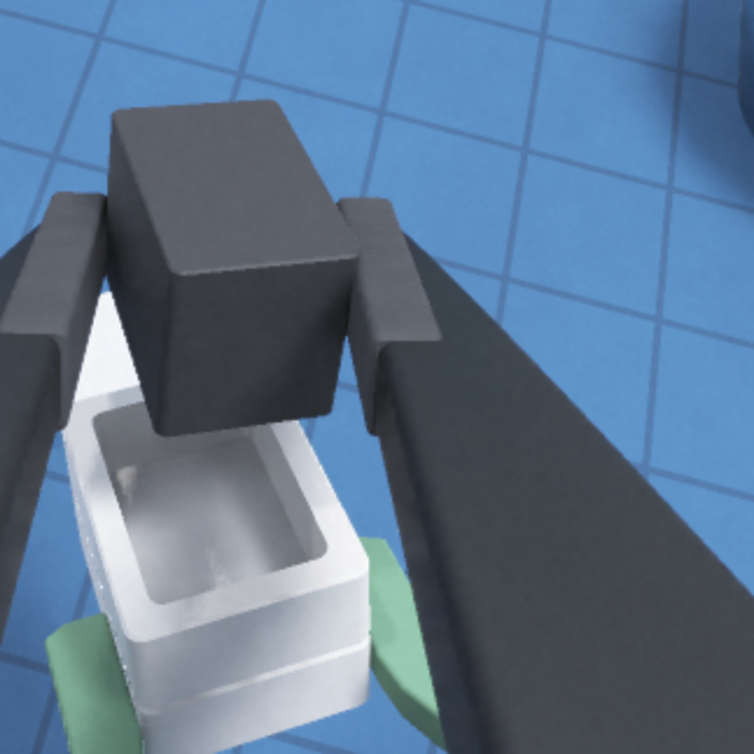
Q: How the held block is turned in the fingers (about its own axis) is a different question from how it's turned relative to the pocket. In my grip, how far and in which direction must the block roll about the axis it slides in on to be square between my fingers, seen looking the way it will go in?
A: 16.0° clockwise
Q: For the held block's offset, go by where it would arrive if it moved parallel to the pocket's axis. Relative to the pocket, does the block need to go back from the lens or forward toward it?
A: Forward toward the lens, 7 mm.
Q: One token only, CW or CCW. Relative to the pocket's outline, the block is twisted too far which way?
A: CW
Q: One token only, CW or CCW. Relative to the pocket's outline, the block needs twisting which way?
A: CCW
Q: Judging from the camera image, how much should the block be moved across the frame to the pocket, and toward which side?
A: 2 mm toward the left
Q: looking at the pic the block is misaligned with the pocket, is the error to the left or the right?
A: to the right
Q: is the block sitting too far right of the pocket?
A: yes
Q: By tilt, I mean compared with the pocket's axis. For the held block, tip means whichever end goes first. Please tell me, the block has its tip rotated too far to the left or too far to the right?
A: Too far to the left.
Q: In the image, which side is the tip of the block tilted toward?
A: Left
